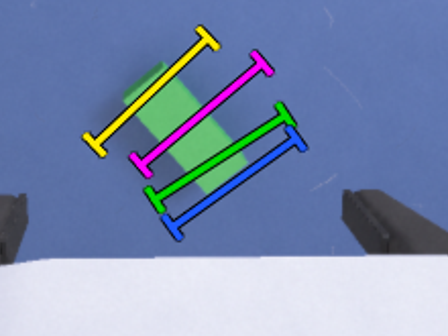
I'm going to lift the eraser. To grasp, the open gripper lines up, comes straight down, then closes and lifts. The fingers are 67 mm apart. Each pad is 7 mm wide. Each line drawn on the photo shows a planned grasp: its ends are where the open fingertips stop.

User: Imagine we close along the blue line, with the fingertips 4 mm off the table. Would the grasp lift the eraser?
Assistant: No.
